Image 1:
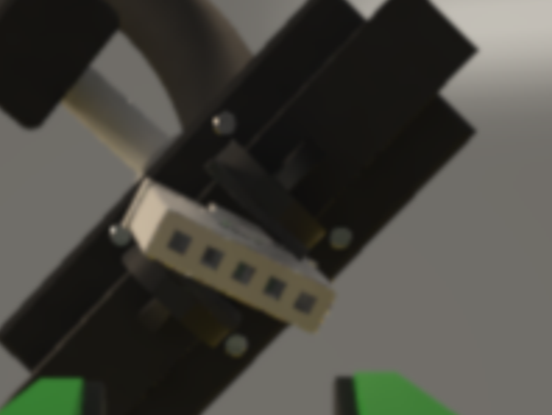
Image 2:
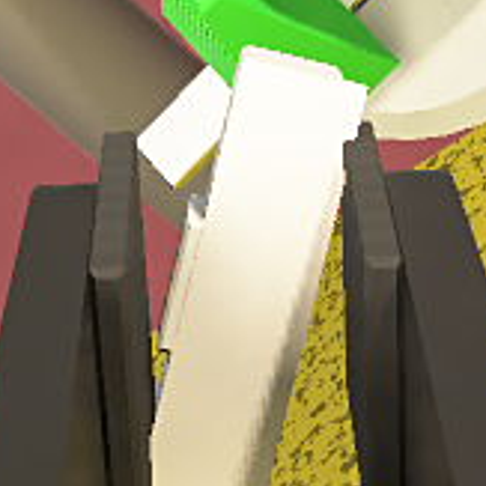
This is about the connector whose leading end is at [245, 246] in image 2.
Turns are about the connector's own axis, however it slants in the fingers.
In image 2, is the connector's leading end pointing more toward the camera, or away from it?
away
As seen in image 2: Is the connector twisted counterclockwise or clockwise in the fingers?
clockwise
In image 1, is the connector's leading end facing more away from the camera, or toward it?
toward
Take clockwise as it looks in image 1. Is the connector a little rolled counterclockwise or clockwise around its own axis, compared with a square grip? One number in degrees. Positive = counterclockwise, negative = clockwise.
16.7
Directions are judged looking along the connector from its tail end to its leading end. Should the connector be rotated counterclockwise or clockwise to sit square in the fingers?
counterclockwise
